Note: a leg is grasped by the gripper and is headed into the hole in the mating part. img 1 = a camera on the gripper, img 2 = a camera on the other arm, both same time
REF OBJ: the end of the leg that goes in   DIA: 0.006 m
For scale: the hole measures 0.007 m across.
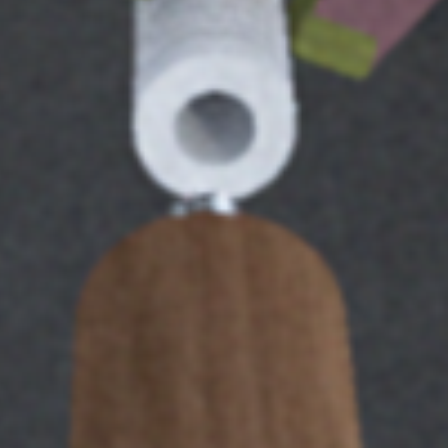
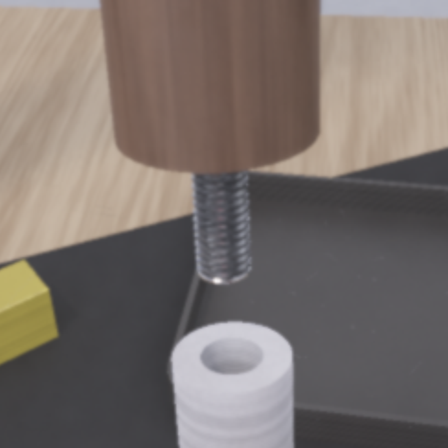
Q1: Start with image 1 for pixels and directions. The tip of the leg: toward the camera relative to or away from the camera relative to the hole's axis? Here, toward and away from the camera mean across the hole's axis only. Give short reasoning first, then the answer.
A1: Image 1: leading end at (205, 219), hole at (214, 129)
Image 2: leading end at (224, 270), hole at (231, 355)
Let g be the gap along the axis, d the offset away from image 1's camera, and s the offset to the right in image 1
s ≈ -1.1 mm
In image 1 it looks 7.1 mm out along the axis: 0.47 g + 0.88 d + 0.01 s = 7.1
In image 2 it looks 9.2 mm out along the axis: 0.81 g + 0.53 d - 0.24 s = 9.2
Solving: g = 8.8 mm, d = 3.4 mm
So: away

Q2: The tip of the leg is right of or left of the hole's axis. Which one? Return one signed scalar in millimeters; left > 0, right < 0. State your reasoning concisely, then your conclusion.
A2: Leading end at (205, 219), hole at (214, 129)
Gap along the axis ≈ 8.8 mm
Pushed straight in, it lands at (203, 165)
Its miss has a component of 12.7 px left
Scale that way ≈ 11.9 px/mm
Offset = 12.7 / 11.9 = 1.1 mm
So: 1.1

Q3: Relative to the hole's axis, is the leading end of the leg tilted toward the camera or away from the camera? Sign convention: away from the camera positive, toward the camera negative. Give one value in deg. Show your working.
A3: If it were straight, the leg would be seen about 30° from end-on
It's seen about 30° from end-on
Its back end leans 30 - 30 = 0°
So: 0
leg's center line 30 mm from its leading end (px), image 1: (213, 437)
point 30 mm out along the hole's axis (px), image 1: (224, 329)
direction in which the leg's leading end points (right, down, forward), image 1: [-0.01, -0.70, 0.72]
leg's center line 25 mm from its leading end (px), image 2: (212, 45)
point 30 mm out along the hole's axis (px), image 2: (219, 95)
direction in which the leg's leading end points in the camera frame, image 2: [0.05, 0.88, 0.47]
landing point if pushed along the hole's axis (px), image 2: (227, 338)
